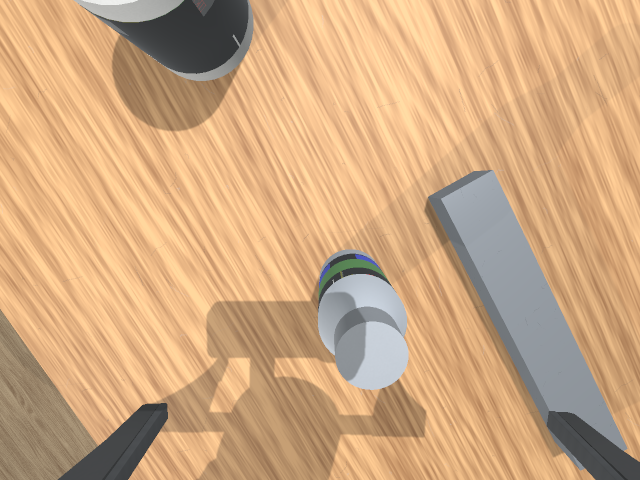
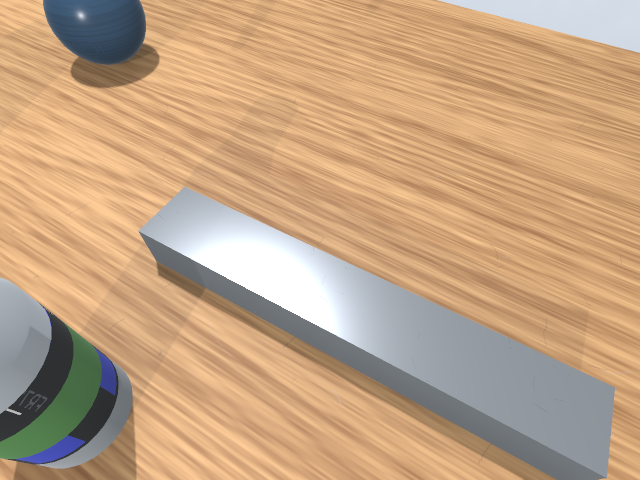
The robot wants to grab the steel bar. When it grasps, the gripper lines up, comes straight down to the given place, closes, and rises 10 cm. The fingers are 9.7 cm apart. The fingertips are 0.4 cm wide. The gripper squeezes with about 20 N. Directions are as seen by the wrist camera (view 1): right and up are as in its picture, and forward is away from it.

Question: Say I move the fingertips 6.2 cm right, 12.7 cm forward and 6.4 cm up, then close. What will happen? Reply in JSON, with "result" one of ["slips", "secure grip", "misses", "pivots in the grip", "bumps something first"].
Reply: {"result": "slips"}

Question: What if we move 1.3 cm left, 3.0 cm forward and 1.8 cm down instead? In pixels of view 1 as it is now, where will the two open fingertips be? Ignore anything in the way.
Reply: (168, 420) and (452, 426)

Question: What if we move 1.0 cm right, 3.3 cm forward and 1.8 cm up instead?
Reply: (237, 313) and (513, 319)

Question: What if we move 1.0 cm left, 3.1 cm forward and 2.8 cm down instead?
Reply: (179, 446) and (460, 452)

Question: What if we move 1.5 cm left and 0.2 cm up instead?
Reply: (109, 400) and (488, 408)
